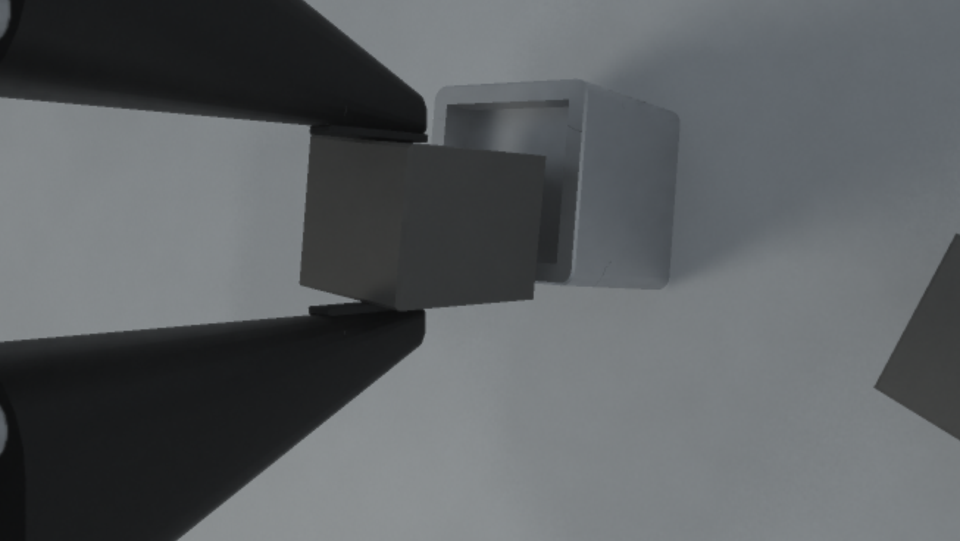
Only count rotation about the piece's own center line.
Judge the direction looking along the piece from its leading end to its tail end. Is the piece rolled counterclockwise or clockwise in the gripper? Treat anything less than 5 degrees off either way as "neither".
Counterclockwise
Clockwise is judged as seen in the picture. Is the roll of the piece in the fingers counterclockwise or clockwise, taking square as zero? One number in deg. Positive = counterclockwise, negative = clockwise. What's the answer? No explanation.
-6
